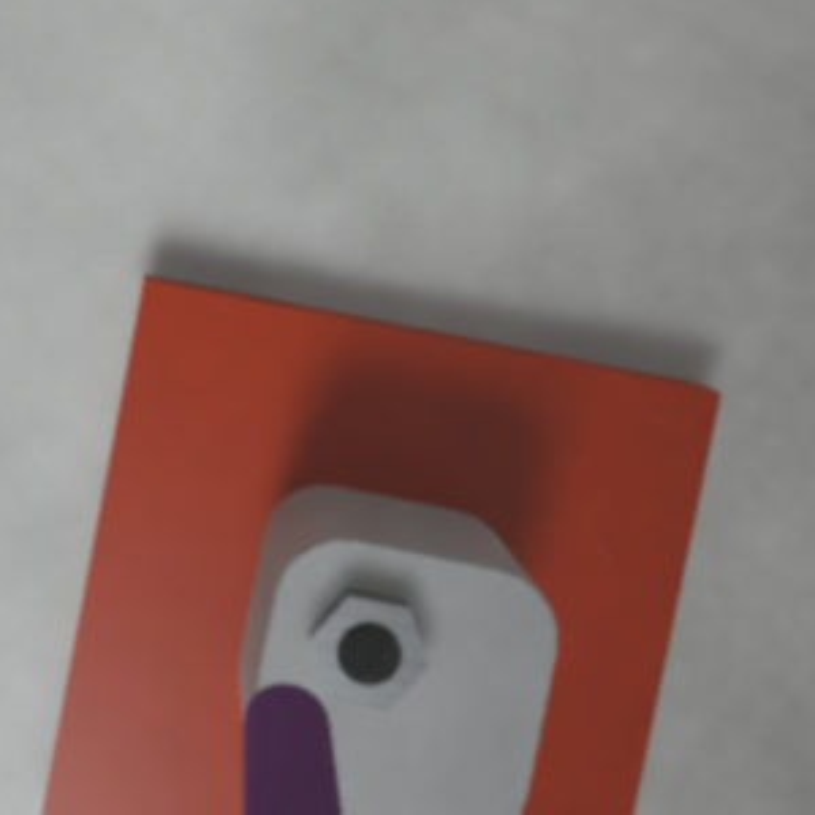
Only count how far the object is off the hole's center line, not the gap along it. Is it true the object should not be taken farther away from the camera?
No

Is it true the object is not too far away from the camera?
Yes

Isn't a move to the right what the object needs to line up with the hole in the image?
Yes

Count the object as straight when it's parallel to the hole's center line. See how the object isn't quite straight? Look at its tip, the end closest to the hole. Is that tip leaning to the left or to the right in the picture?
Right

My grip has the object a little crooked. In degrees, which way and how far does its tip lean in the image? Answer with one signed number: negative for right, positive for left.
-5°

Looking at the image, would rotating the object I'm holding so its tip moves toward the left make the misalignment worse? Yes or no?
No
